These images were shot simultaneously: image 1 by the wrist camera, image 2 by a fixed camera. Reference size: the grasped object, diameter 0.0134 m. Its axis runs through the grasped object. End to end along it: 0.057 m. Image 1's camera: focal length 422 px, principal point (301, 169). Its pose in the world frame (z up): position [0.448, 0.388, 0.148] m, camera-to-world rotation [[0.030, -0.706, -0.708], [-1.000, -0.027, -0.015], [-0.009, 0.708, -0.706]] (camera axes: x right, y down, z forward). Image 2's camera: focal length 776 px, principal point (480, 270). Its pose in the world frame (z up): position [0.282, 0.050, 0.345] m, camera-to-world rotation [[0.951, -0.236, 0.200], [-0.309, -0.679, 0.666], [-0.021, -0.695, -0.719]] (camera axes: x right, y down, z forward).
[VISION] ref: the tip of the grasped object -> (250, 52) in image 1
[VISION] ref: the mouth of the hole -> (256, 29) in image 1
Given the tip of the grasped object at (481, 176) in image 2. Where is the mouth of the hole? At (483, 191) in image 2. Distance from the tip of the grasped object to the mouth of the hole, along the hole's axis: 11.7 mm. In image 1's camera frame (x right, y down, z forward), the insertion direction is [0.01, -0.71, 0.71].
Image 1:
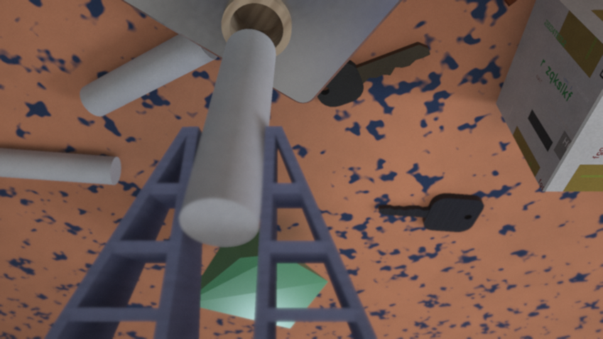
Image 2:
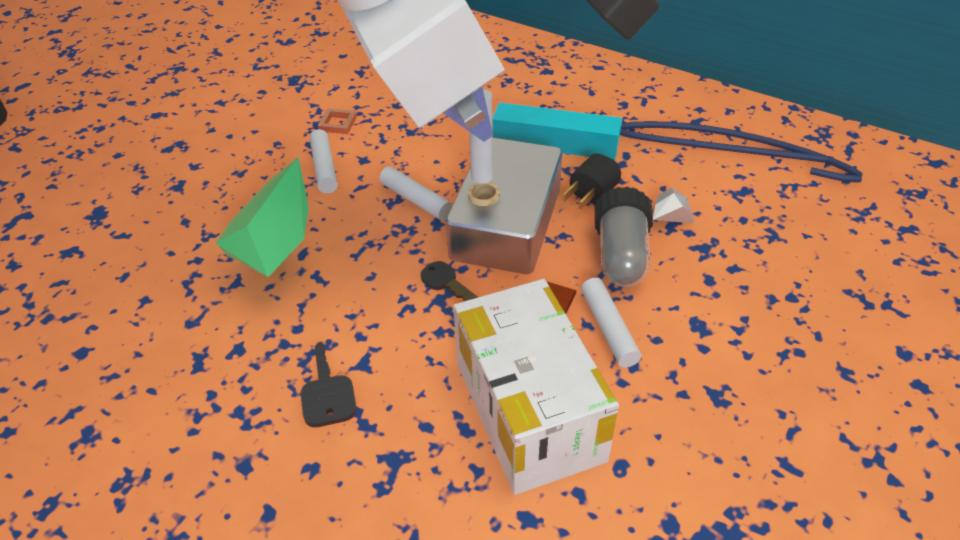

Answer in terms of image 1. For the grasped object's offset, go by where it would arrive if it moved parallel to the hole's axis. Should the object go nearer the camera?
Yes
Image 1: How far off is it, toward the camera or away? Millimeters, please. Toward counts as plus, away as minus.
-1 mm
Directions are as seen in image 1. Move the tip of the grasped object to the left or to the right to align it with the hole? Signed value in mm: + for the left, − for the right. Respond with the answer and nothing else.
0
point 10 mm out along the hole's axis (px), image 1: (253, 47)
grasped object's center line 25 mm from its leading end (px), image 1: (240, 110)
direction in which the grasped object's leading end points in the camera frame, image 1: [0.01, -0.71, 0.71]
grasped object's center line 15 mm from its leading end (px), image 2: (481, 156)
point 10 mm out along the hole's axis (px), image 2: (483, 178)
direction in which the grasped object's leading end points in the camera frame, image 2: [0.02, 0.69, 0.72]
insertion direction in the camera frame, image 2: [0.02, 0.69, 0.72]
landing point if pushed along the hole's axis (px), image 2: (482, 191)
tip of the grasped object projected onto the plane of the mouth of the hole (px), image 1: (254, 31)
